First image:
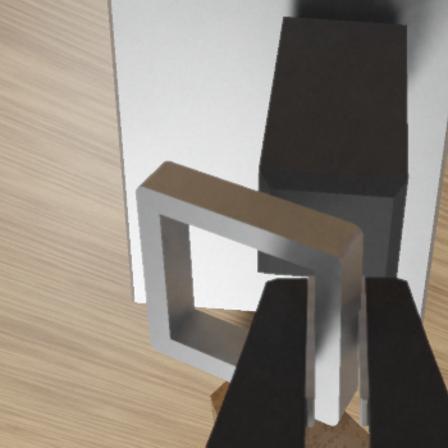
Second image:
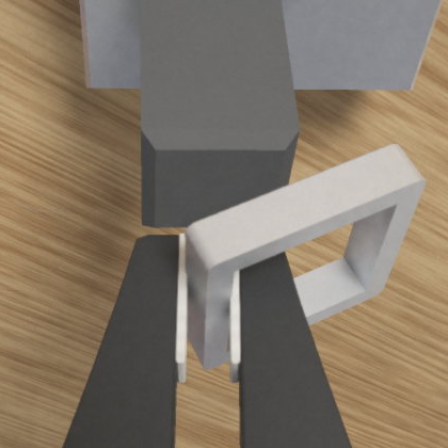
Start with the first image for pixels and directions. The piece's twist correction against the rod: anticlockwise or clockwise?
The twist correction is clockwise.
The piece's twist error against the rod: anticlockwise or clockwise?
The twist error is anticlockwise.
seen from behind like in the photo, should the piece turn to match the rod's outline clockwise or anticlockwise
clockwise
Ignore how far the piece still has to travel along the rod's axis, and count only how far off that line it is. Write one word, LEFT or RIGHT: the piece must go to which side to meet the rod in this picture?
RIGHT
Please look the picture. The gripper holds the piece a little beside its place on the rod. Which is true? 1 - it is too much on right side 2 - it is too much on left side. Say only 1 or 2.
2
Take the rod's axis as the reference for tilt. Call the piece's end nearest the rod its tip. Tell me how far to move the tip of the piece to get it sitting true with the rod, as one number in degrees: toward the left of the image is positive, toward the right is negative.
23.7°
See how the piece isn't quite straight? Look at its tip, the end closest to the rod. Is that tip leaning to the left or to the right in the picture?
Right
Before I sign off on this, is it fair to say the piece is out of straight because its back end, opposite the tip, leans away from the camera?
No
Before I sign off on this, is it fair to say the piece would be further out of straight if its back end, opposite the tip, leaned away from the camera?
No
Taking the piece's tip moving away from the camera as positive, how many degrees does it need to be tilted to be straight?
-1.9°
